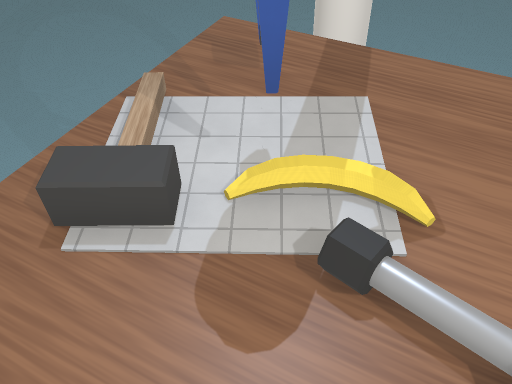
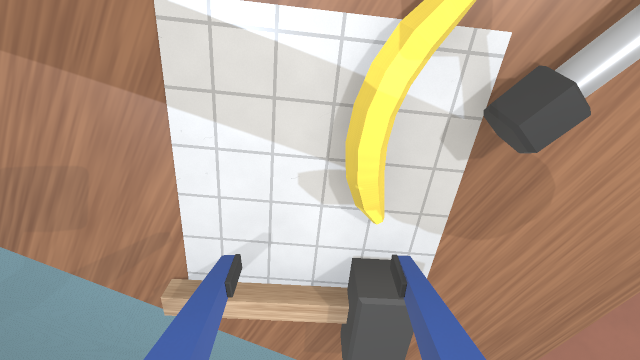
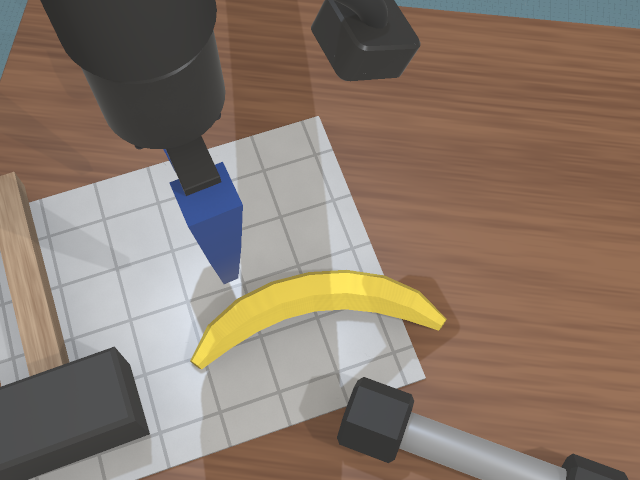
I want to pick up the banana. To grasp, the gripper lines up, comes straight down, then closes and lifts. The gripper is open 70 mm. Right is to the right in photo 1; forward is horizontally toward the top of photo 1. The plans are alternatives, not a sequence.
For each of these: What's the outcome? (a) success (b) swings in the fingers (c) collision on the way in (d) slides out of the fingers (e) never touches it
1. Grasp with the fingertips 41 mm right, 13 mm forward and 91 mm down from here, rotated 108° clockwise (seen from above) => e
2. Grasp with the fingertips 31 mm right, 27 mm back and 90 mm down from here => a
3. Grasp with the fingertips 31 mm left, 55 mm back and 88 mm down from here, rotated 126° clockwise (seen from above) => d
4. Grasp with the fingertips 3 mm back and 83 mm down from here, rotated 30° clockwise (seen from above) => c
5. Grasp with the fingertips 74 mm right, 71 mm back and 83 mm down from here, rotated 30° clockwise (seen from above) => c
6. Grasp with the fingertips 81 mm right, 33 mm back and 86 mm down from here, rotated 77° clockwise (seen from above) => c
